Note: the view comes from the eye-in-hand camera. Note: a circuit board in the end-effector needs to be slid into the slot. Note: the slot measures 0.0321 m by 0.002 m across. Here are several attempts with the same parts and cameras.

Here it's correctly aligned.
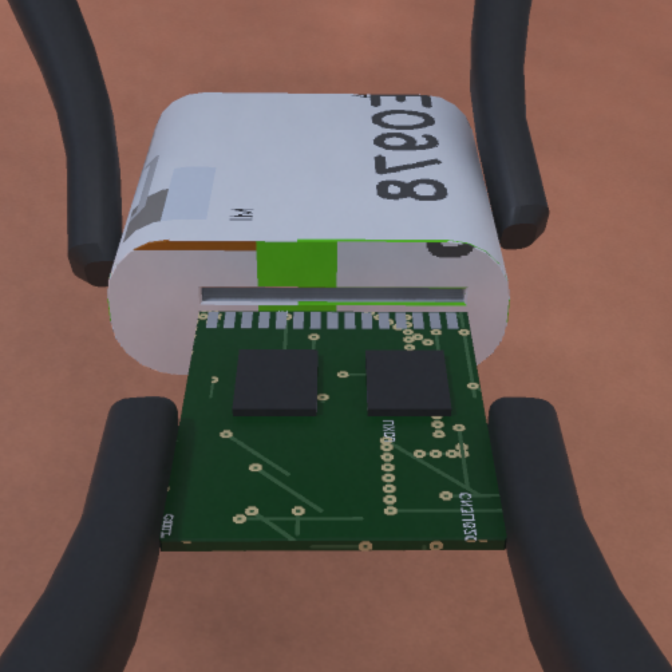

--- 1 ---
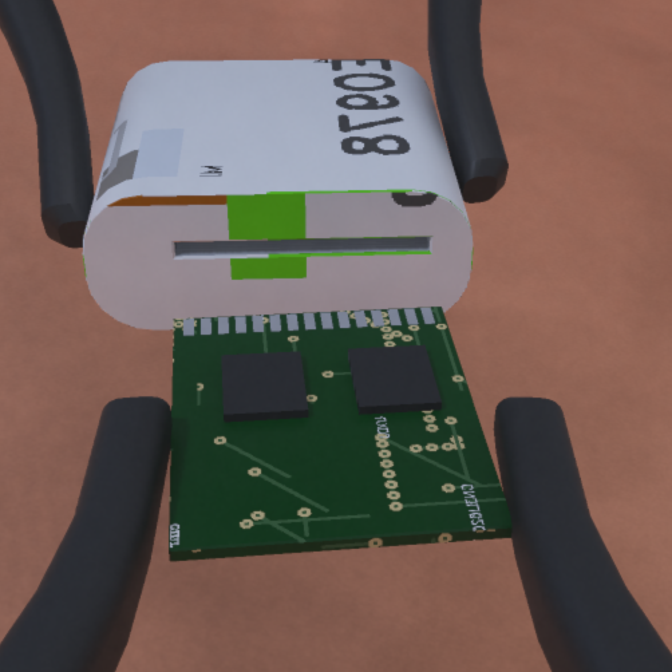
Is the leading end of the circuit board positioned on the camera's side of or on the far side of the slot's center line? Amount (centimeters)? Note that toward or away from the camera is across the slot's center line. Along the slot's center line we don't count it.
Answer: 0.27 cm to the far side

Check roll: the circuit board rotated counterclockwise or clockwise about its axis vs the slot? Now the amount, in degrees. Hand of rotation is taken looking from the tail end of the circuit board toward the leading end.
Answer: 0°

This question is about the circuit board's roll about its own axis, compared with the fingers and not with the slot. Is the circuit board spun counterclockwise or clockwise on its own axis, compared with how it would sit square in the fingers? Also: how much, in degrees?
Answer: 0°
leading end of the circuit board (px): (309, 317)
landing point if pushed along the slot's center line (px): (306, 266)
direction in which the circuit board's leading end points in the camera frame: [-0.13, -0.55, 0.83]
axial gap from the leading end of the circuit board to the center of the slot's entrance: 1.24 cm

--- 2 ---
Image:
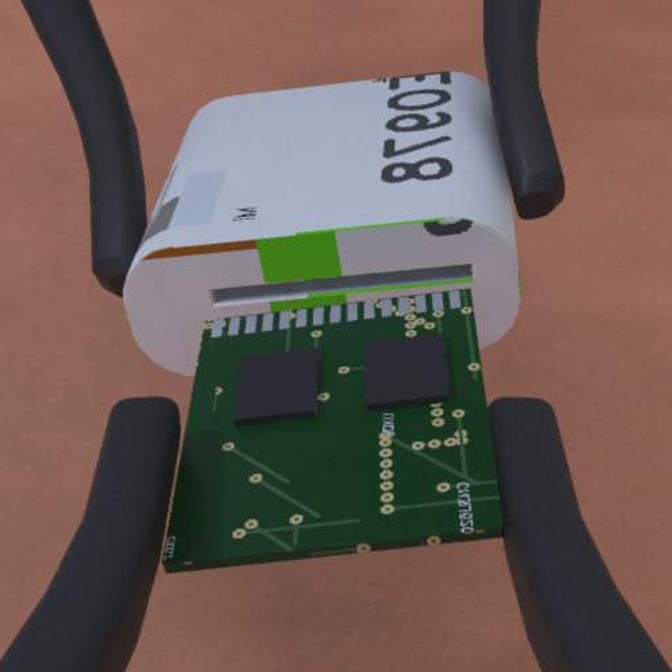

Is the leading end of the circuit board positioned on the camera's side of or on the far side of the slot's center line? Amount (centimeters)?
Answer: 0.01 cm to the camera's side

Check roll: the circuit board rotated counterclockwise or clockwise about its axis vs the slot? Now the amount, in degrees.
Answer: 0°

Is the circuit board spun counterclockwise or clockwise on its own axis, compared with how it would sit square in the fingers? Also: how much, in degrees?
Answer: 9° counterclockwise
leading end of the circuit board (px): (337, 309)
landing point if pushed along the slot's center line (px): (340, 284)
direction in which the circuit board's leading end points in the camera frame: [-0.01, -0.59, 0.81]
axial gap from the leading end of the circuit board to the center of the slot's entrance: 0.56 cm

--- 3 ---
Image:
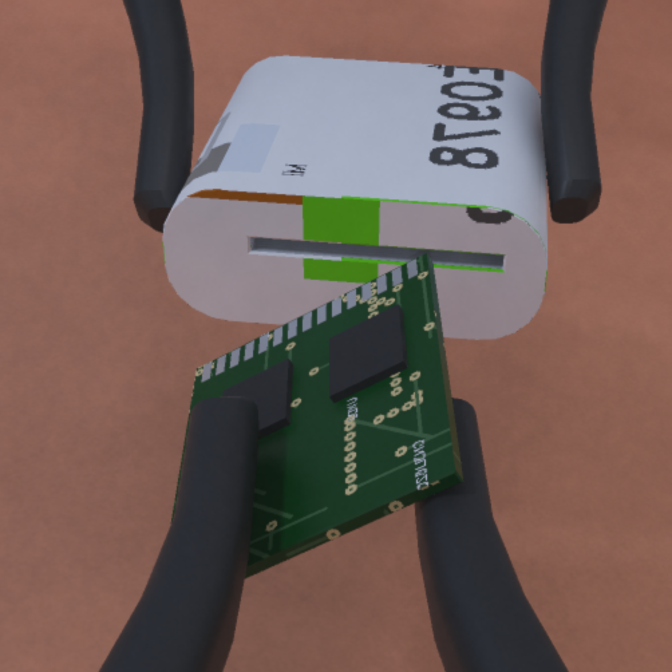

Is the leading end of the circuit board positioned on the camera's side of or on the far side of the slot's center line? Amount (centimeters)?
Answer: 0.31 cm to the far side

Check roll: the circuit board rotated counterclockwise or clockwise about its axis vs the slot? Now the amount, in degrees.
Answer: 31° counterclockwise

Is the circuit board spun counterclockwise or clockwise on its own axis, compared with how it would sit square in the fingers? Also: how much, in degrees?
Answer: 31° counterclockwise
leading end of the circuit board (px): (311, 316)
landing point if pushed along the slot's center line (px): (327, 263)
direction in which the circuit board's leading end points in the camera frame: [-0.03, -0.55, 0.83]
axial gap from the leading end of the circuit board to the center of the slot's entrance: 1.27 cm

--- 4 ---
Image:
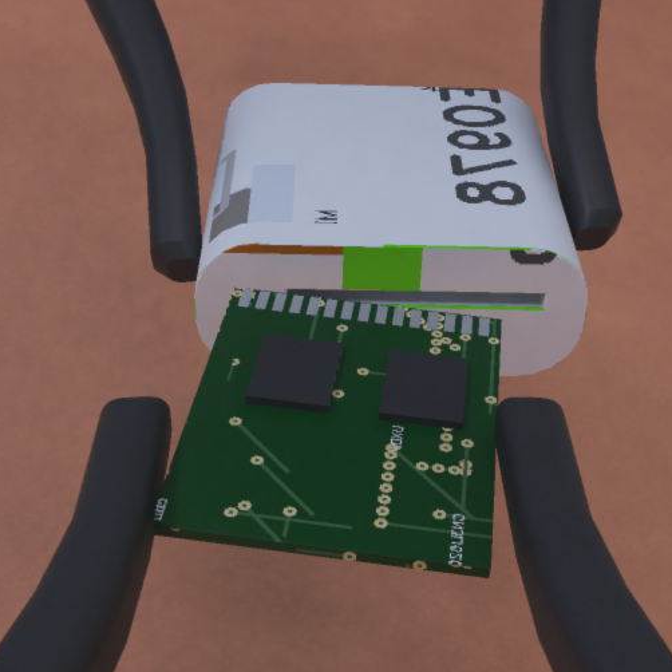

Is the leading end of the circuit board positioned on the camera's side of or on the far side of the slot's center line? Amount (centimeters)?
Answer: 0.38 cm to the camera's side

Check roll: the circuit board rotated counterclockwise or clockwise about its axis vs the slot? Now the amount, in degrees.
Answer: 2° clockwise

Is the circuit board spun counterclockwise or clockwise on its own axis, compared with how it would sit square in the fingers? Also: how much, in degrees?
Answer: 3° clockwise
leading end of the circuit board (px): (367, 307)
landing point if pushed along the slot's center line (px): (366, 277)
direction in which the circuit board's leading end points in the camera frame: [0.10, -0.59, 0.80]
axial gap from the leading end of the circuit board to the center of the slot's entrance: 0.67 cm

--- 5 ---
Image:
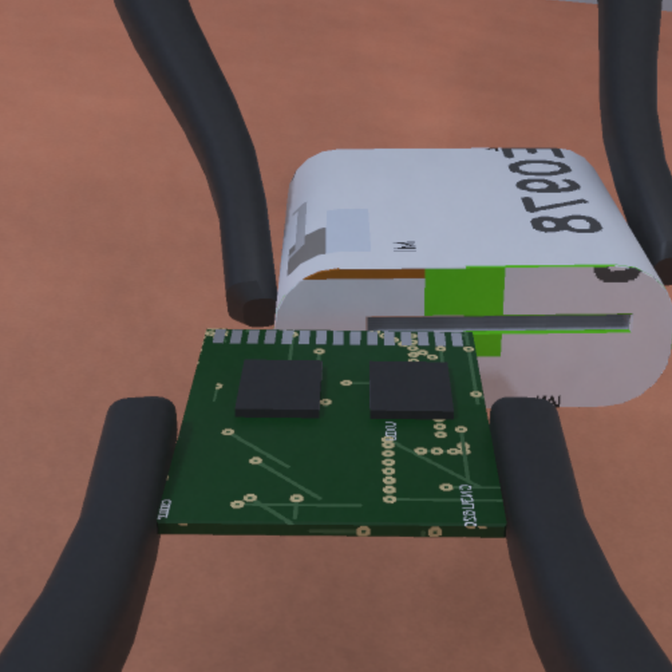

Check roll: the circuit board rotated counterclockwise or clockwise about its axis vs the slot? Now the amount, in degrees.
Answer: 1° clockwise

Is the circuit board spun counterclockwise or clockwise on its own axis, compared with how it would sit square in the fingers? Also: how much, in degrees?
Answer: 0°
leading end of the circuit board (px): (339, 335)
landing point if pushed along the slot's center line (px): (339, 326)
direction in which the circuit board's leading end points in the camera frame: [-0.01, -0.46, 0.89]
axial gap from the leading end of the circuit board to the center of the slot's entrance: 0.24 cm

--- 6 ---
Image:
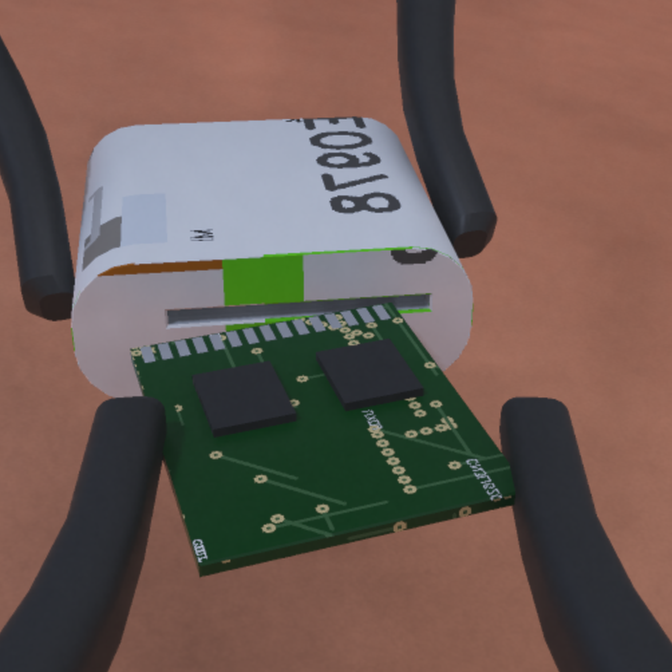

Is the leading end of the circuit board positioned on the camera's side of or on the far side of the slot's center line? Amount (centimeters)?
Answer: 0.08 cm to the camera's side

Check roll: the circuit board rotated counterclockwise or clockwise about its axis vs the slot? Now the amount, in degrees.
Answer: 2° counterclockwise

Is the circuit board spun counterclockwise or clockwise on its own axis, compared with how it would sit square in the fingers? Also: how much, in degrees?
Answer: 2° counterclockwise
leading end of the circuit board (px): (264, 329)
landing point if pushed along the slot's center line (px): (261, 312)
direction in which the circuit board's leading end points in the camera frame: [-0.32, -0.48, 0.82]
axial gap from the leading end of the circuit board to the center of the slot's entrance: 0.44 cm

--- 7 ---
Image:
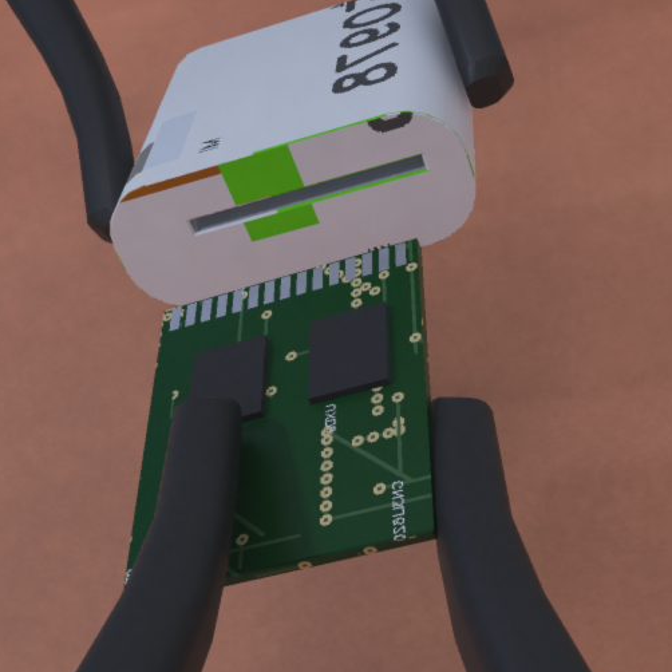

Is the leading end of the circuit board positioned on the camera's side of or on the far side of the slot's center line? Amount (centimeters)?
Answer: 0.01 cm to the camera's side

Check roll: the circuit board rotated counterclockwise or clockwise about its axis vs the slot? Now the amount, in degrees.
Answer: 2° counterclockwise

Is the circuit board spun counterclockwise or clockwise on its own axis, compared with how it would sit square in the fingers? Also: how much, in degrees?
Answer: 22° counterclockwise
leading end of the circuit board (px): (289, 278)
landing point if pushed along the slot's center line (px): (305, 195)
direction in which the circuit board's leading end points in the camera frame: [-0.02, -0.73, 0.69]
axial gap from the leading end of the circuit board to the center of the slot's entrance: 2.03 cm
